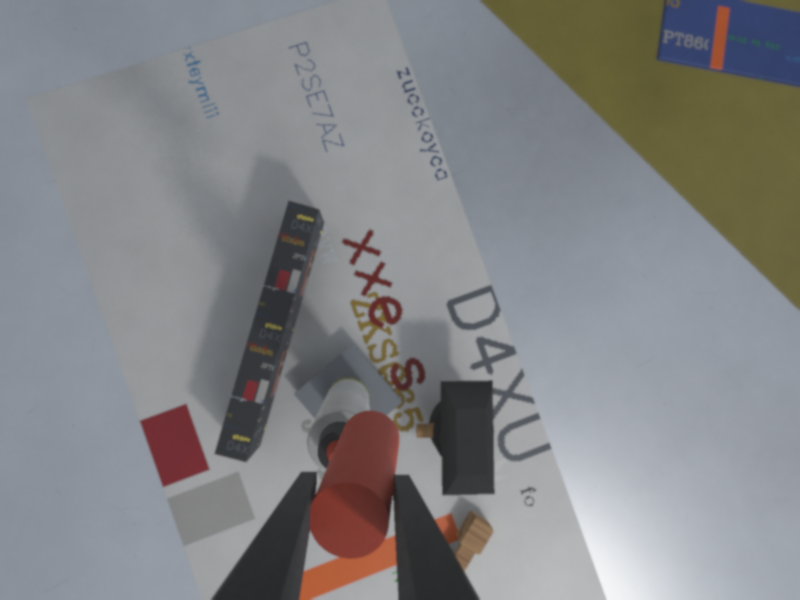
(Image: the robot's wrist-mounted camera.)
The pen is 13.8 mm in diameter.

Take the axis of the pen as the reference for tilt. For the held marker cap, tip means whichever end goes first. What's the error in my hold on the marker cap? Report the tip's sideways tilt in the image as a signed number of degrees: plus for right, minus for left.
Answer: 7°

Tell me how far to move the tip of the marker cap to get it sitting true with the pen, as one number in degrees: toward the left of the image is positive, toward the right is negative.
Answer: 7°

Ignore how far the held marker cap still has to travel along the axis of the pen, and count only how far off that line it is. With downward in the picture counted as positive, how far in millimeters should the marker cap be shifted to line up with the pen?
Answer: +7 mm

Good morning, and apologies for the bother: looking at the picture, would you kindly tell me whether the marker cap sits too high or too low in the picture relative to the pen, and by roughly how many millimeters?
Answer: Too high, by 7 mm

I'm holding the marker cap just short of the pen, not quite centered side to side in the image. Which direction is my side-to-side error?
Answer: Rightward.

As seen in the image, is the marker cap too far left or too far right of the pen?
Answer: Too far right

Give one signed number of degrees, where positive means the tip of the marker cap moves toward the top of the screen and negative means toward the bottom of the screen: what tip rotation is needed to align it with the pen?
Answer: -10
